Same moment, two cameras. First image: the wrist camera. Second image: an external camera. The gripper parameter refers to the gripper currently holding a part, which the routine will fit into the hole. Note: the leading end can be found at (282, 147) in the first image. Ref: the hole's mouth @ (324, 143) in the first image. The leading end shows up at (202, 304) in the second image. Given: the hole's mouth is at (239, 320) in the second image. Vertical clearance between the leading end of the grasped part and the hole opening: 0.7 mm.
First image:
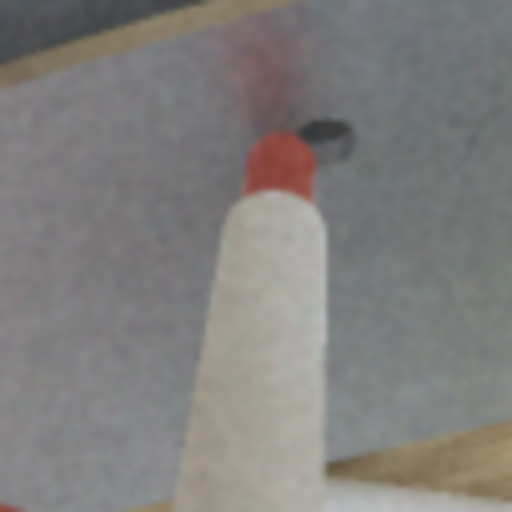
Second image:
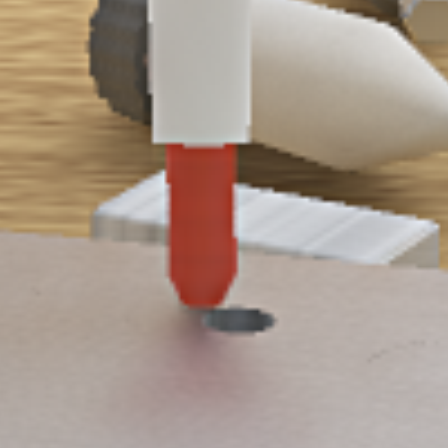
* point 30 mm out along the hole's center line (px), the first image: (359, 370)
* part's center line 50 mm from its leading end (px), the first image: (252, 473)
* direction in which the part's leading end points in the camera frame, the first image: [0.06, -0.73, 0.68]
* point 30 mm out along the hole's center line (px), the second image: (240, 28)
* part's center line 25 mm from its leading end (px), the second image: (200, 53)
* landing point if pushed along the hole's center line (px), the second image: (202, 311)
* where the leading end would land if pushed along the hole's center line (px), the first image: (282, 143)

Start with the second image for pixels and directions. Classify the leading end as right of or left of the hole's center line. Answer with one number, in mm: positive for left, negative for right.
4

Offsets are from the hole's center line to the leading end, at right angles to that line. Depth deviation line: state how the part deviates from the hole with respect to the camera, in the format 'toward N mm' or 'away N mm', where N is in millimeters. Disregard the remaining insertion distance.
away 2 mm

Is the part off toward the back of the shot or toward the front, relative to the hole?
Toward the back

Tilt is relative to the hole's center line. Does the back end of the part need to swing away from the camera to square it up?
No

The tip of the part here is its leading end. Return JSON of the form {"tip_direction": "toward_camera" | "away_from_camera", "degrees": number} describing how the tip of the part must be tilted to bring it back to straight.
{"tip_direction": "away_from_camera", "degrees": 16}
